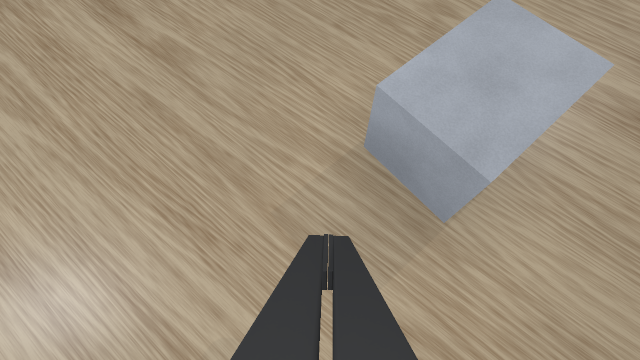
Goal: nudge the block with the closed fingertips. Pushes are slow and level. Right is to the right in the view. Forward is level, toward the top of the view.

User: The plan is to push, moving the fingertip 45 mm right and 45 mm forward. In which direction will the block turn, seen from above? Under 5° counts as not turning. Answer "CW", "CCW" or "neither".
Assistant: neither
